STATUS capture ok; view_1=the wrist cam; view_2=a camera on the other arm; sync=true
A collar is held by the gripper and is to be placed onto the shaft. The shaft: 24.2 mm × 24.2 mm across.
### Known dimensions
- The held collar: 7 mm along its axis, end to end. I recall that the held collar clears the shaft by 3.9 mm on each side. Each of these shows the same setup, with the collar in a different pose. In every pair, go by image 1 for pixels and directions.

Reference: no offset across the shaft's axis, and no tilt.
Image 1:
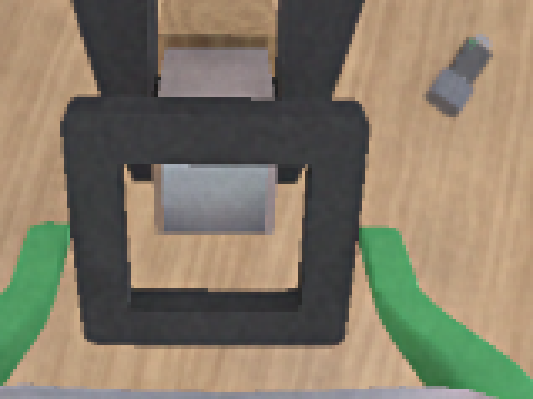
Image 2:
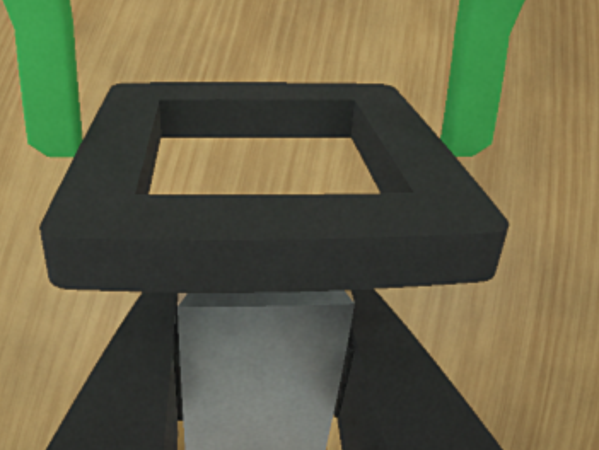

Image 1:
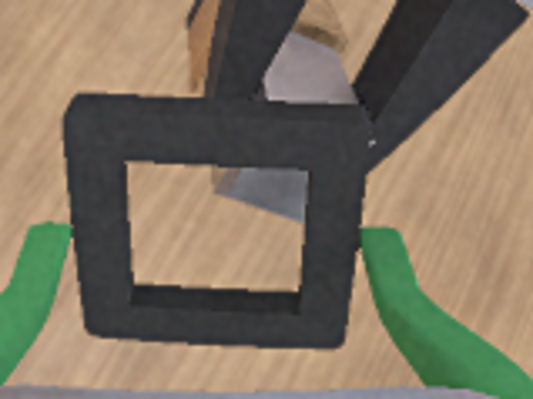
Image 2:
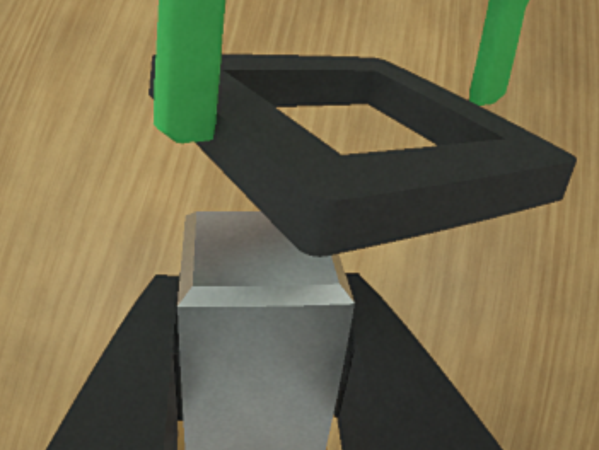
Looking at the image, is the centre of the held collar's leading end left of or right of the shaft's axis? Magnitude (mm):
Left, 16 mm
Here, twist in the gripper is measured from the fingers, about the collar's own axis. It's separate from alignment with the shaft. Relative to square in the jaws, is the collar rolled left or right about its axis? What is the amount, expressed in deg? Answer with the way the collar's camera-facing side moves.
Right, 0.1 degrees

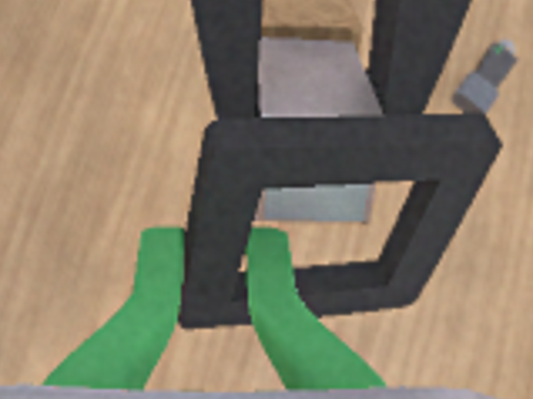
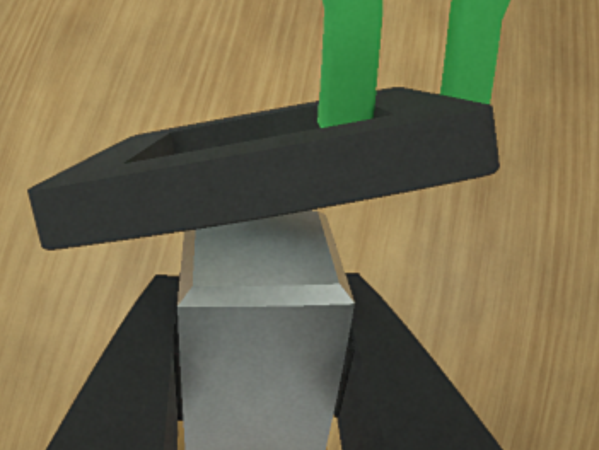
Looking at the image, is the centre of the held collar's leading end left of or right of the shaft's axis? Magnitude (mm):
Left, 1 mm
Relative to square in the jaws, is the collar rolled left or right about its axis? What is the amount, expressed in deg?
Right, 8.0 degrees

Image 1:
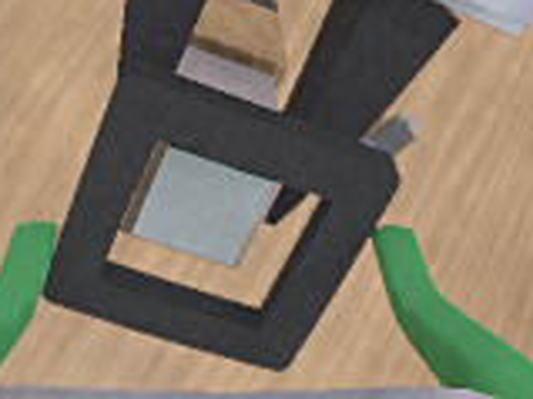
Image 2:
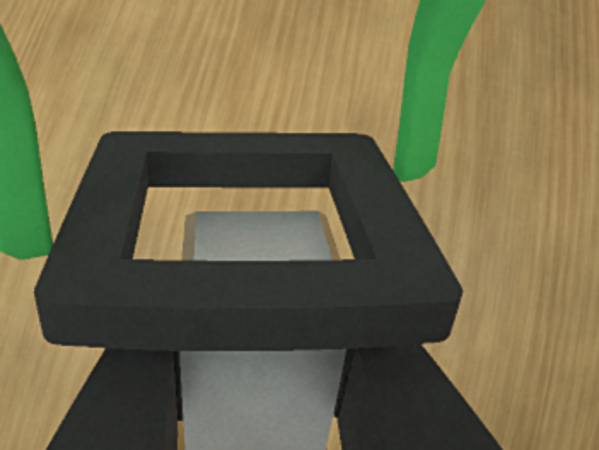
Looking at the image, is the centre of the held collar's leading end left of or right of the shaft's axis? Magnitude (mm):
Right, 2 mm
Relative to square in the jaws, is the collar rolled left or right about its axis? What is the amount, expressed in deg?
Right, 21.3 degrees

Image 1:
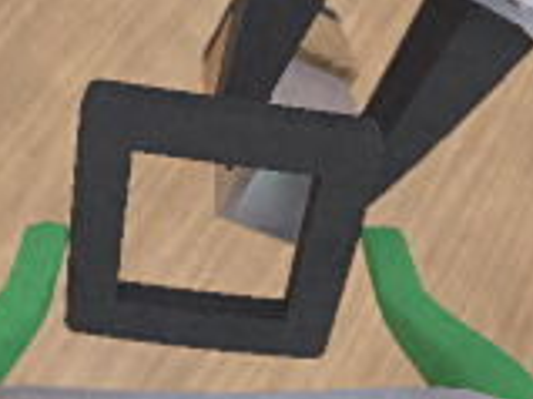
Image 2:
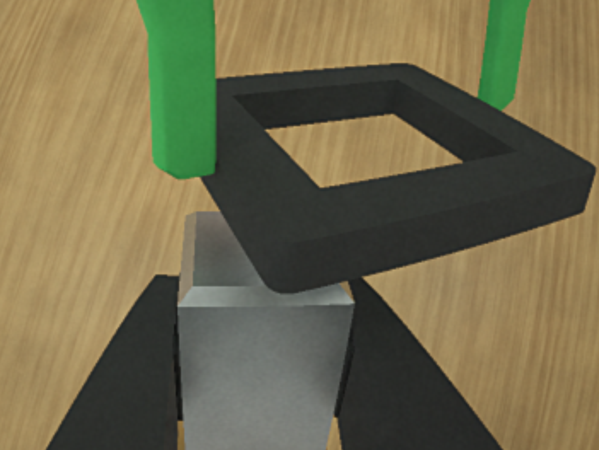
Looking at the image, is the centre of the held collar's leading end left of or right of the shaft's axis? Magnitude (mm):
Left, 16 mm
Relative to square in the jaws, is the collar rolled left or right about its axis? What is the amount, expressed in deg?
Right, 8.3 degrees
